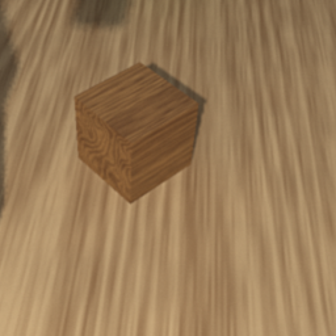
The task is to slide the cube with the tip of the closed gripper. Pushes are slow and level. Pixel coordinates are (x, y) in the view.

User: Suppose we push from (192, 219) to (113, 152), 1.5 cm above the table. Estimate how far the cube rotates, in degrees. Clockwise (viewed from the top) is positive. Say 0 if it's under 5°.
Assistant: 71
